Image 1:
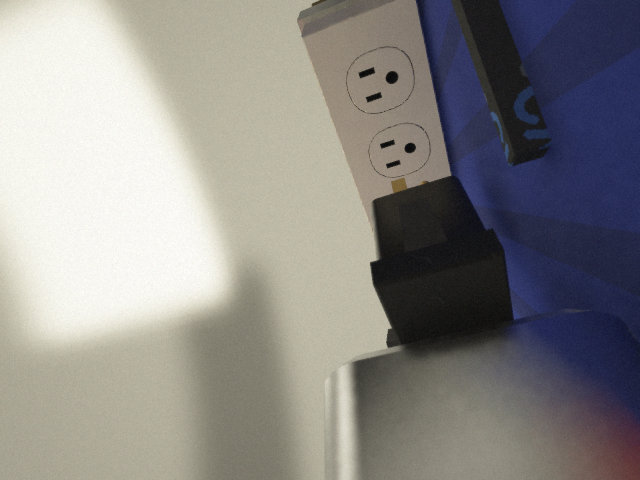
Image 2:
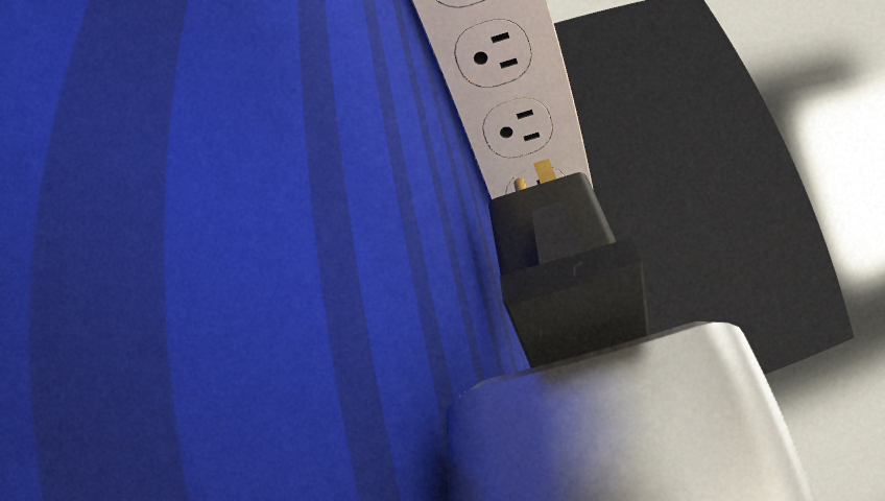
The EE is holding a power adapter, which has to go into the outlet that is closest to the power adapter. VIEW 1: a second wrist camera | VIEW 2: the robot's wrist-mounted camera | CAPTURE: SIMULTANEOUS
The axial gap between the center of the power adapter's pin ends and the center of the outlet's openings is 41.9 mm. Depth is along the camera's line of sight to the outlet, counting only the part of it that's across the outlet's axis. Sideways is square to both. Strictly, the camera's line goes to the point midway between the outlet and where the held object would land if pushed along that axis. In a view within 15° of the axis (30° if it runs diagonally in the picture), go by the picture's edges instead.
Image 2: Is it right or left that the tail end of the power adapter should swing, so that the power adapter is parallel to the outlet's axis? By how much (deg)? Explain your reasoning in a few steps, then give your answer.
Tip at [532, 177]
10 mm back along its center line: [537, 192]
If it were straight, that would be at [537, 191]
The difference has a component of 0.1 px right
At about 2.56 px/mm, that's 0.1 / 2.56 = 0.0 mm
Its tail end leans asin(0.0 / 10) = 0° that way
Final answer: 0°
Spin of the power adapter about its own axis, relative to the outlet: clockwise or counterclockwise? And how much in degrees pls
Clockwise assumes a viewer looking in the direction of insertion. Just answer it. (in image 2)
counterclockwise, 1°
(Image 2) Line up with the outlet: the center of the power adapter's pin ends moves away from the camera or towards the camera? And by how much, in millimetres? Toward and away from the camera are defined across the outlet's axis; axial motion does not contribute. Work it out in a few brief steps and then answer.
Image 2: tip at [532, 177], outlet at [518, 128]
Image 1: tip at [412, 188], outlet at [399, 151]
Let g be the gap along the axis, d the offset away from image 2's camera, and s the offset to the right in image 2
s ≈ -0.4 mm
In image 2 it looks 20.6 mm out along the axis: 0.48 g + 0.88 d = 20.6
In image 1 it looks 18.2 mm out along the axis: 0.45 g - 0.89 d - 0.01 s = 18.2
Solving: g = 41.7 mm, d = 0.7 mm
Final answer: towards, 0.7 mm
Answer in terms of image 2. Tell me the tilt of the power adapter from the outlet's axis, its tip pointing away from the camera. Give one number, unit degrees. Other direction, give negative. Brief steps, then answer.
Tip at [532, 177]
10 mm back along its center line: [537, 192]
If it were straight, that would be at [537, 191]
The difference has a component of 1.1 px away from the camera
At about 2.08 px/mm, that's 1.1 / 2.08 = 0.5 mm
Its tail end leans asin(0.5 / 10) = 3° that way, so its tip points towards the camera
Final answer: -3
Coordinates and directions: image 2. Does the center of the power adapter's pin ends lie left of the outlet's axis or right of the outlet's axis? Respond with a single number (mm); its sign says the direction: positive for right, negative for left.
-0.4
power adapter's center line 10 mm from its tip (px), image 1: [415, 199]
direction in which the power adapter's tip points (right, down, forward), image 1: [0.04, -0.56, 0.82]
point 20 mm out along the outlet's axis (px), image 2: [524, 149]
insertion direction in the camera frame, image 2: [-0.02, -0.66, 0.75]
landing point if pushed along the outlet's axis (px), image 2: [517, 130]
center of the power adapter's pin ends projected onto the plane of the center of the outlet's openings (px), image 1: [400, 149]
